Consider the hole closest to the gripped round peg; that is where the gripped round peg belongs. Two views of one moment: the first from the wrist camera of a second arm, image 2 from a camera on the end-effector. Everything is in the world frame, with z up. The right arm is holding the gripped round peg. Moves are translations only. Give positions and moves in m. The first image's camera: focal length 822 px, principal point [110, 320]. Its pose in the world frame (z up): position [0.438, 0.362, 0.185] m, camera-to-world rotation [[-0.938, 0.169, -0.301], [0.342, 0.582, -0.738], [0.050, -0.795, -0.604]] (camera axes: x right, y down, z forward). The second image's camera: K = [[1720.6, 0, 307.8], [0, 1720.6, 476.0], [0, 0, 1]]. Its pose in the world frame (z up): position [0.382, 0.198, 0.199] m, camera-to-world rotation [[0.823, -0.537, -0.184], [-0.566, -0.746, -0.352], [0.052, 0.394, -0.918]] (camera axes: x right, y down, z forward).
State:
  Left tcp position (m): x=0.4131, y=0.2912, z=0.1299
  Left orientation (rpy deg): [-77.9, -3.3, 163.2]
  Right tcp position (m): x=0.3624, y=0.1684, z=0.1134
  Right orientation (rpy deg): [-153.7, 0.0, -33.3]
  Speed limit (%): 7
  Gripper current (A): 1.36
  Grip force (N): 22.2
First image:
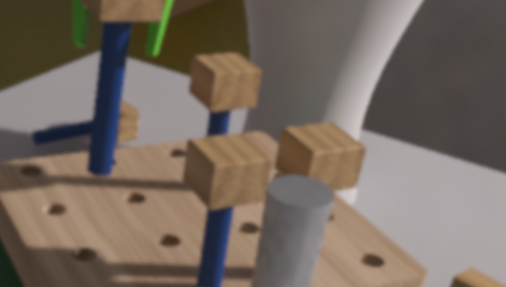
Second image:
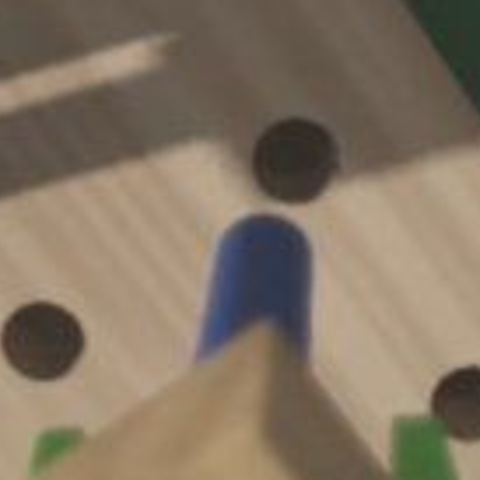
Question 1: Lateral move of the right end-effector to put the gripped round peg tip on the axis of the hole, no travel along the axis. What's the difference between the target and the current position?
x=0.0033, y=-0.0014, z=0.0000
